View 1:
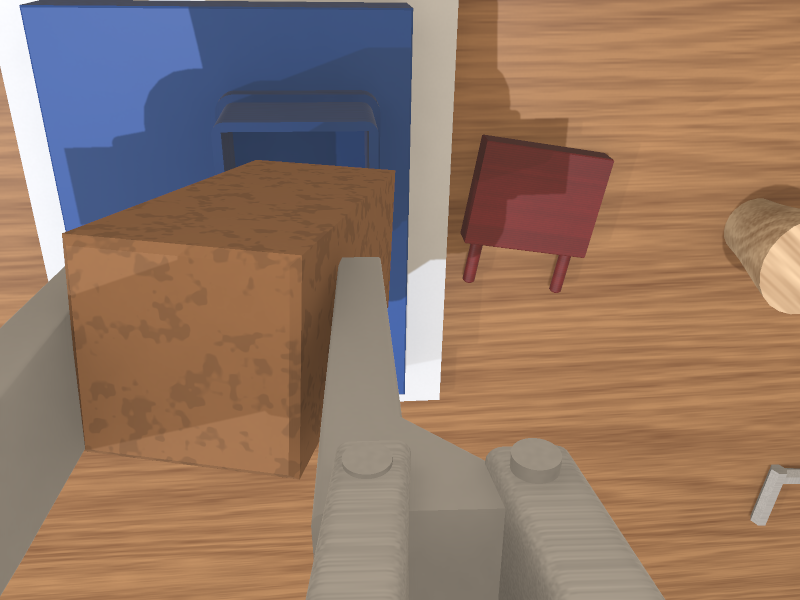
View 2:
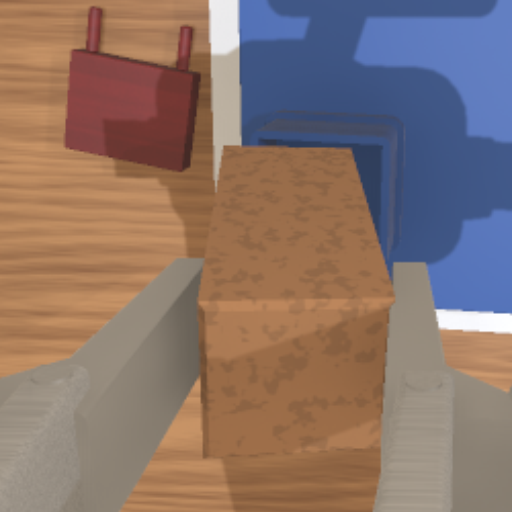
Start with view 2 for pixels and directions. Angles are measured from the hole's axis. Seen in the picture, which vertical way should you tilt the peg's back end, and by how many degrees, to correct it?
Up, 9.0°

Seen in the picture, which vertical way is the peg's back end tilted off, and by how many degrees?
Down, 9.0°

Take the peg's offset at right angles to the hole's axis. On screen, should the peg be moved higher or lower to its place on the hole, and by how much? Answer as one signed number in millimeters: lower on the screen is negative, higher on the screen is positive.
-3.3 mm

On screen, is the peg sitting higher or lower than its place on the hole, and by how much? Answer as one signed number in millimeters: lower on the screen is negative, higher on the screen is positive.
+3.3 mm

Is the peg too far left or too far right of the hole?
left

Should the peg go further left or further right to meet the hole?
right

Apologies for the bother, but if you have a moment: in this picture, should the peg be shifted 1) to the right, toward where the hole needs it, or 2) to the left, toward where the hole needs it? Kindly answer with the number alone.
1

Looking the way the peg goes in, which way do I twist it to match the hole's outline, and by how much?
Counterclockwise, 1.9°

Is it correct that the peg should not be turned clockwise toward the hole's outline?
Yes

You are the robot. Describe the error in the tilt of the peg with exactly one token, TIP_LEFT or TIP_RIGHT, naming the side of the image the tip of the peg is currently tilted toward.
TIP_LEFT

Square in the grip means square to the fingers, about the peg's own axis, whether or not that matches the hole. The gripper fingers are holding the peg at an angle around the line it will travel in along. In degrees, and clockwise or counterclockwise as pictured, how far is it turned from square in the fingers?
3.6 degrees, clockwise

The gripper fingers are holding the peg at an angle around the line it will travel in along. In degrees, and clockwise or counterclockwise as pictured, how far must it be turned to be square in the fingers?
3.6 degrees, counterclockwise

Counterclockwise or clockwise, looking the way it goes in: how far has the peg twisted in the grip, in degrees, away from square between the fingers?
clockwise, 3.6 degrees
